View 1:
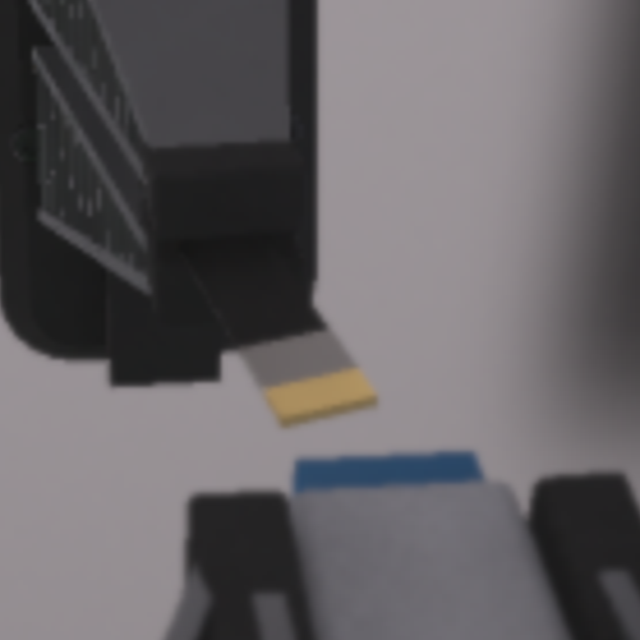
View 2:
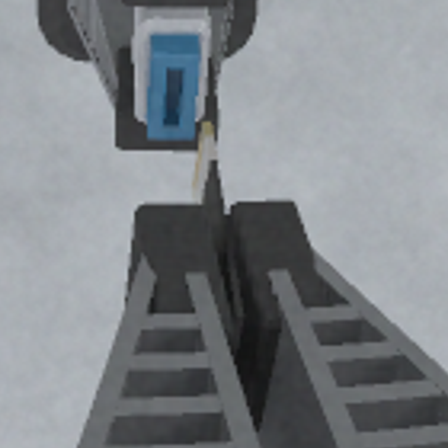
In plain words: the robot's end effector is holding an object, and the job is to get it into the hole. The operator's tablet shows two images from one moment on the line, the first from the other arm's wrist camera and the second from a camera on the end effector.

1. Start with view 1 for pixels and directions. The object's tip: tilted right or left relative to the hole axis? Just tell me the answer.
Right

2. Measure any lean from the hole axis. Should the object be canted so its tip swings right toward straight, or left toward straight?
Left

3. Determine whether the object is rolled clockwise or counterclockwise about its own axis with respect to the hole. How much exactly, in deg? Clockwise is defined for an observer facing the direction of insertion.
5.1 degrees clockwise

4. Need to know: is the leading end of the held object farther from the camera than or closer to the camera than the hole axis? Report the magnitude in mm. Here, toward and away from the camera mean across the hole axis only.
2.1 mm farther

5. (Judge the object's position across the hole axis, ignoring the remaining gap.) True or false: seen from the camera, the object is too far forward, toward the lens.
False
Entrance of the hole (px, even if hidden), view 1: (381, 485)
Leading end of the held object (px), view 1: (330, 412)
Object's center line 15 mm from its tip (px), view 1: (266, 312)
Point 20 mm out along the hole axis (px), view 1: (339, 332)
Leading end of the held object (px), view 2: (201, 153)
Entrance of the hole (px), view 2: (173, 99)
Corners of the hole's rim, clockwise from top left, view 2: (167, 69), (183, 69), (179, 128), (163, 128)
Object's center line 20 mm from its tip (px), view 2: (214, 237)
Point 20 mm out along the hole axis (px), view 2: (178, 203)
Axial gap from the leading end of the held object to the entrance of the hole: 13.0 mm
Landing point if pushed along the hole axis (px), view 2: (196, 88)
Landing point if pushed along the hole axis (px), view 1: (356, 517)
